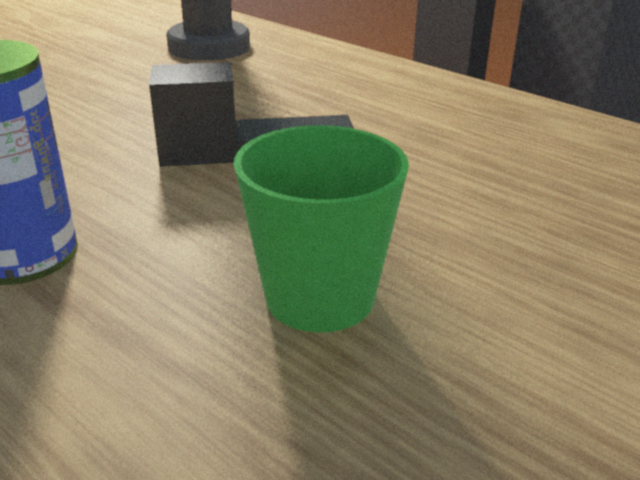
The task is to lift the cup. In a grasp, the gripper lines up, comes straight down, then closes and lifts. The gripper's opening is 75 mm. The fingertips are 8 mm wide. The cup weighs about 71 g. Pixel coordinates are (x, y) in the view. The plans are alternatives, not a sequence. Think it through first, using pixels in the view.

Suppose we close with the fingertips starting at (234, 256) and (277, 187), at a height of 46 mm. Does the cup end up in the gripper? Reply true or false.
Way in: clear.
The fingers overlap it by 39 mm from their tips.
They meet a corner or a slope.
That's too steep for friction to hold.
Answer: false

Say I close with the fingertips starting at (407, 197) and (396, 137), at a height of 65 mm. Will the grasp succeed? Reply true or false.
Way in: a finger hits the cup at (408, 165).
Answer: false
